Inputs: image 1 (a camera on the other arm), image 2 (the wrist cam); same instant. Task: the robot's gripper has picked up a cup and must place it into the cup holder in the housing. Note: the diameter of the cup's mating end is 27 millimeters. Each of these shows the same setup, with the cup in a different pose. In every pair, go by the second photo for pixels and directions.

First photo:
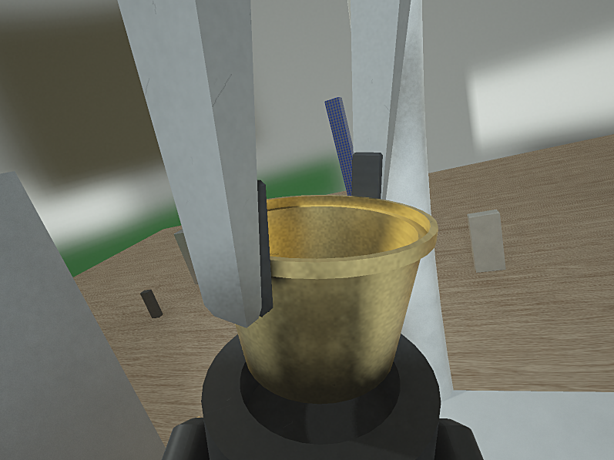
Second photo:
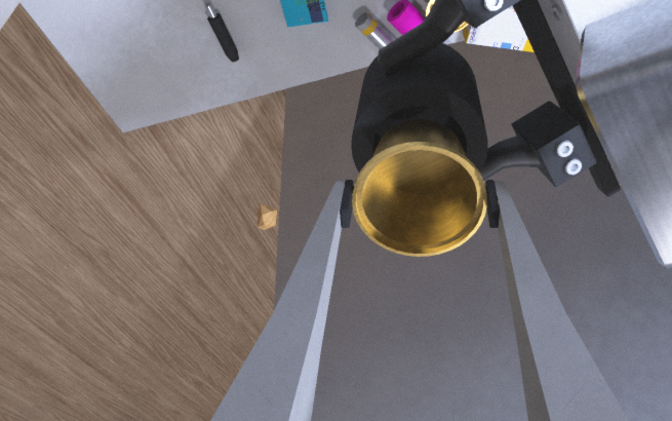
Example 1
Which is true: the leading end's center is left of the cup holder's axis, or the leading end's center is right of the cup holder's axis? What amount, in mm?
0.0 mm
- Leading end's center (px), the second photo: [419, 158]
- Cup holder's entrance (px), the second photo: [419, 148]
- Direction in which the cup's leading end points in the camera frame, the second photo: [0.00, -0.53, 0.85]

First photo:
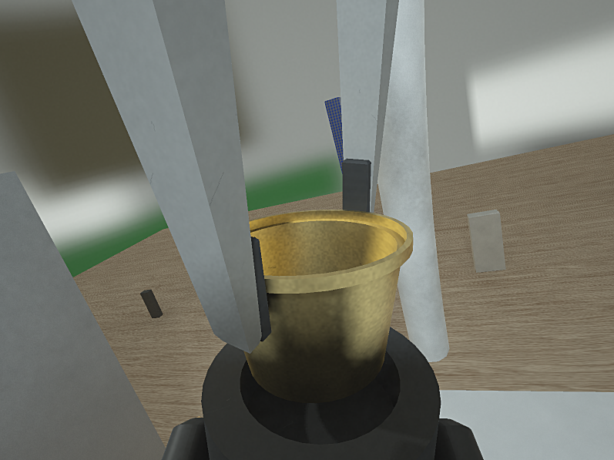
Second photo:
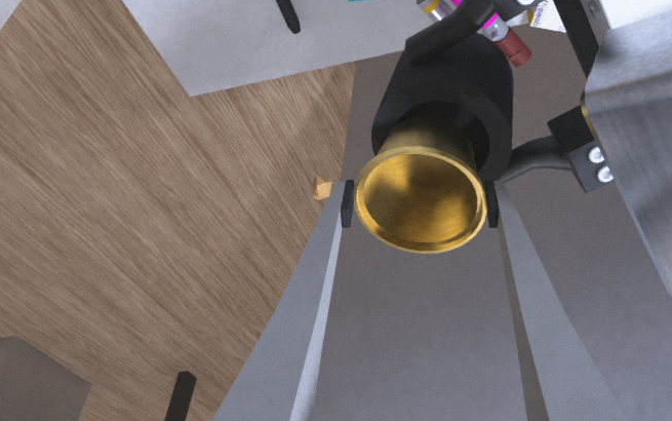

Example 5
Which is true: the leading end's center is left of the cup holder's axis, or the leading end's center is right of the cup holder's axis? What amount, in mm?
Left, 2.9 mm
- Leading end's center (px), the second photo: [428, 153]
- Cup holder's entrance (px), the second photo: [440, 144]
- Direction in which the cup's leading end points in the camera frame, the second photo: [0.12, -0.61, 0.78]

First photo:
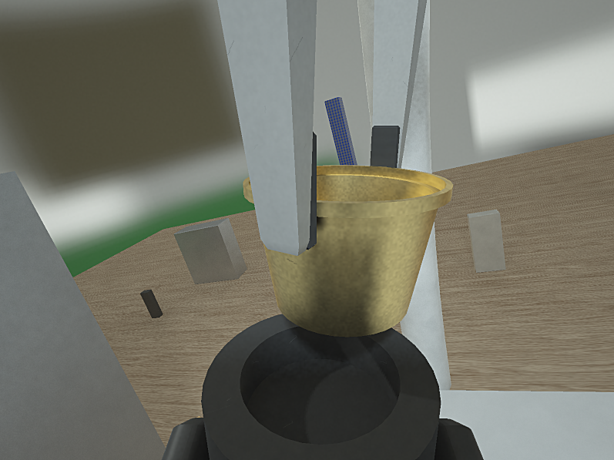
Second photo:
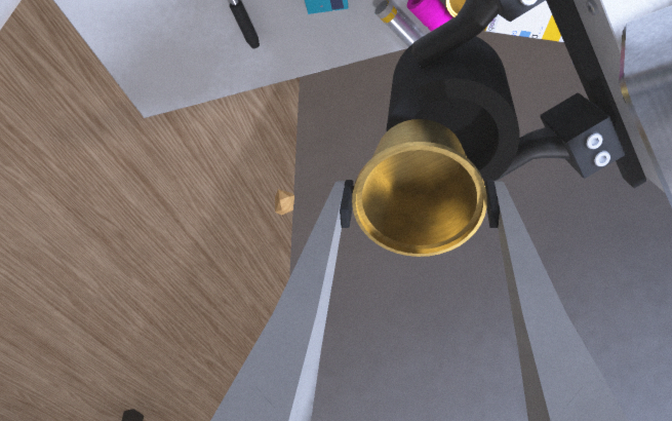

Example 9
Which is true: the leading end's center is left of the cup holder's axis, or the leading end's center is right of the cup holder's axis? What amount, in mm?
Left, 10.4 mm
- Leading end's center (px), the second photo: [419, 158]
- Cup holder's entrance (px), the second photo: [452, 140]
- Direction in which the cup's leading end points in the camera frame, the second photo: [0.00, -0.53, 0.85]

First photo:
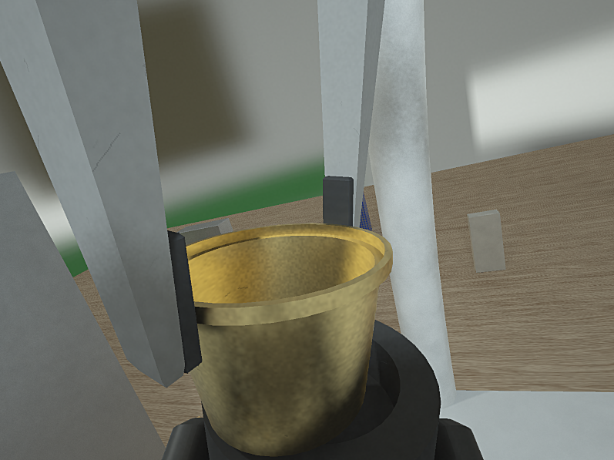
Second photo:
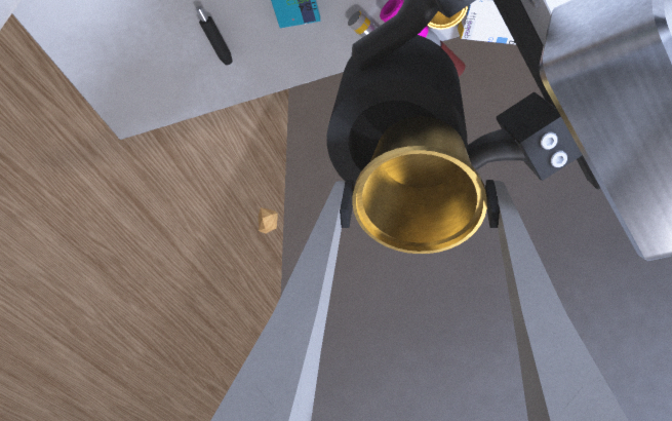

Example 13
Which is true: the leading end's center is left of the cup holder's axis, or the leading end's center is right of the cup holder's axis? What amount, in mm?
Right, 7.4 mm
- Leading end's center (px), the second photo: [421, 153]
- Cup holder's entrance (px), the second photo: [397, 144]
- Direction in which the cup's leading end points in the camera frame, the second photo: [0.02, -0.60, 0.80]

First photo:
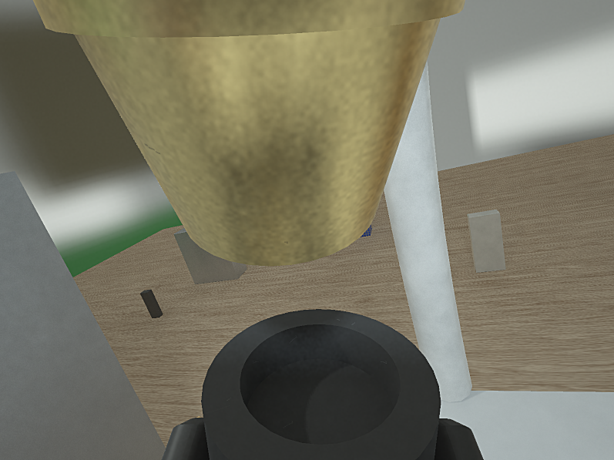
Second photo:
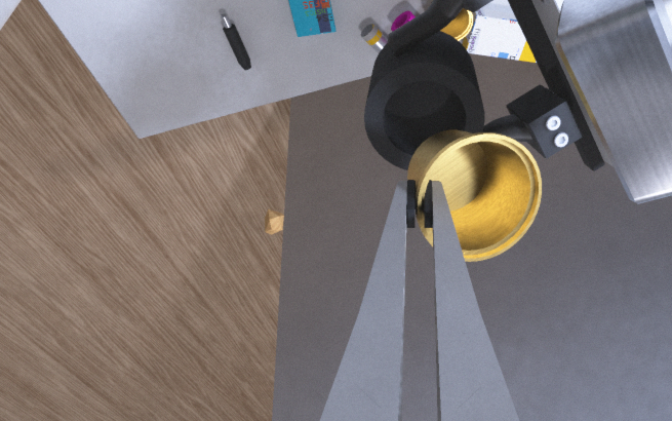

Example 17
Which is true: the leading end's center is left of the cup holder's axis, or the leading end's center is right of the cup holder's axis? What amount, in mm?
Right, 7.3 mm
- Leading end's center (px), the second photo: [449, 172]
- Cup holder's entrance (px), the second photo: [424, 120]
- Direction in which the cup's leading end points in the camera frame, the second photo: [-0.32, -0.30, 0.90]
